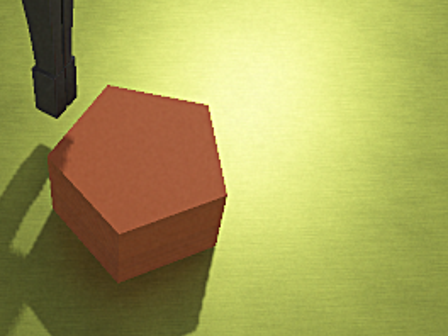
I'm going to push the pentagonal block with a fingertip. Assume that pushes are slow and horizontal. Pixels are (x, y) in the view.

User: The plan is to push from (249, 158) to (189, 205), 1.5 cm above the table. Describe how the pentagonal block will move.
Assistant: It slides, and turns clockwise by about 25° (seen from above).

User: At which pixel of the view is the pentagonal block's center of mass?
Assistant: (140, 178)

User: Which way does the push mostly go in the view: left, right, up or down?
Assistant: left
